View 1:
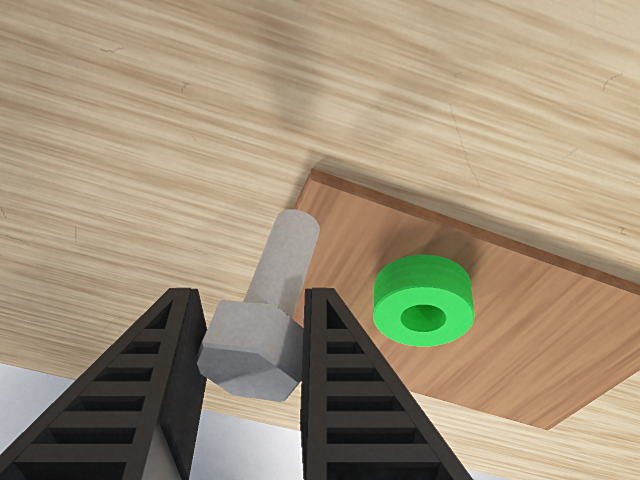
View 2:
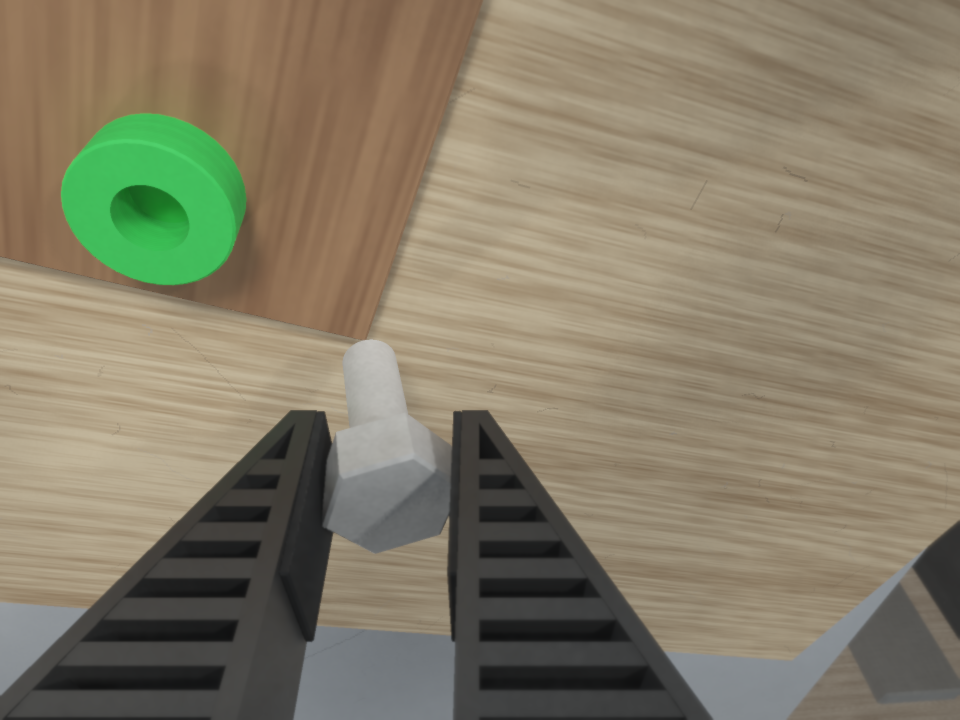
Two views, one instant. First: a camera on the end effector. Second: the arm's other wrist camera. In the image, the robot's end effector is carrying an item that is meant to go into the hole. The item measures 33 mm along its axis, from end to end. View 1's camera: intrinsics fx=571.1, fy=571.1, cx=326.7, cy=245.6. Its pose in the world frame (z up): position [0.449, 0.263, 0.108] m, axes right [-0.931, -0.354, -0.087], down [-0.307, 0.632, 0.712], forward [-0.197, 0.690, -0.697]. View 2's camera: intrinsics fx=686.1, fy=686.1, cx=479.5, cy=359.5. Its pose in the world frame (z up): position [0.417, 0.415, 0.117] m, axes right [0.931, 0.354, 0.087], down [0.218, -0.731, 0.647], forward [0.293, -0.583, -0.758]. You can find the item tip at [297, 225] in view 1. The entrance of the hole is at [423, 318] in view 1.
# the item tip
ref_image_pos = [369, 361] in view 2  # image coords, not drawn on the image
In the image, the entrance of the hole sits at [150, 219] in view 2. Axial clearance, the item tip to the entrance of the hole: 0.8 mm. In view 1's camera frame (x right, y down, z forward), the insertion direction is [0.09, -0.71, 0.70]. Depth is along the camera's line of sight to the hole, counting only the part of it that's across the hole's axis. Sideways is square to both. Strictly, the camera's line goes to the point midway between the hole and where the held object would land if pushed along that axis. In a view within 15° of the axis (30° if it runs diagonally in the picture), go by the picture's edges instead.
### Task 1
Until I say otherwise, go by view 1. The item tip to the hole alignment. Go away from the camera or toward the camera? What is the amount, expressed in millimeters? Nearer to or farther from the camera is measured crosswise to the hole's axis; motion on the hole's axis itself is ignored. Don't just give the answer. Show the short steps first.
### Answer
View 1: tip at [297, 225], hole at [423, 318]
View 2: tip at [369, 361], hole at [150, 219]
Let g be the gap along the axis, d the offset away from view 1's camera, and s the offset to the right in view 1
s ≈ -27.6 mm
In view 1 it looks -18.5 mm out along the axis: 0.79 g + 0.6 d + 0.08 s = -18.5
In view 2 it looks 3.8 mm out along the axis: 0.56 g - 0.63 d + 0.53 s = 3.8
Solving: g = 1.0 mm, d = -28.4 mm
=> away, 28.4 mm

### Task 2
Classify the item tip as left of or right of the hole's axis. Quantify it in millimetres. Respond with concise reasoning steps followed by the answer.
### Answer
Tip at [297, 225], hole at [423, 318]
Gap along the axis ≈ 0.8 mm
Pushed straight in, it lands at [298, 222]
Its miss has a component of 129.4 px left
Scale that way ≈ 4.69 px/mm
Offset = 129.4 / 4.69 = 27.6 mm
=> left, 27.6 mm

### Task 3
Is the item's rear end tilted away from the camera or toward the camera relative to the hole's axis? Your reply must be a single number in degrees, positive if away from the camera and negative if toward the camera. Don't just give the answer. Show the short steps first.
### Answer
Tip at [297, 225]
30 mm back along its center line: [250, 358]
If it were straight, that would be at [274, 354]
The difference has a component of 7.2 px away from the camera
At about 3.52 px/mm, that's 7.2 / 3.52 = 2.0 mm
Its rear end leans asin(2.0 / 30) = 4° that way, so its tip points toward the camera
=> 4

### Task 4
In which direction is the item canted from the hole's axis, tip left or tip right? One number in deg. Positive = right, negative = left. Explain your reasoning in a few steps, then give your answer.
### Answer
Tip at [297, 225]
30 mm back along its center line: [250, 358]
If it were straight, that would be at [274, 354]
The difference has a component of 25.1 px left
At about 6.12 px/mm, that's 25.1 / 6.12 = 4.1 mm
Its rear end leans asin(4.1 / 30) = 8° that way, so its tip points right
=> 8
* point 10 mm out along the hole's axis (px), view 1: [424, 355]
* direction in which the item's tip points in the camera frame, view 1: [0.22, -0.74, 0.63]
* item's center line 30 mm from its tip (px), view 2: [390, 490]
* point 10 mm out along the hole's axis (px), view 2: [128, 256]
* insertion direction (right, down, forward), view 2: [-0.09, -0.65, 0.76]
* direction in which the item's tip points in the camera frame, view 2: [-0.22, -0.58, 0.79]
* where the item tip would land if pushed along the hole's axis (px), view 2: [369, 358]
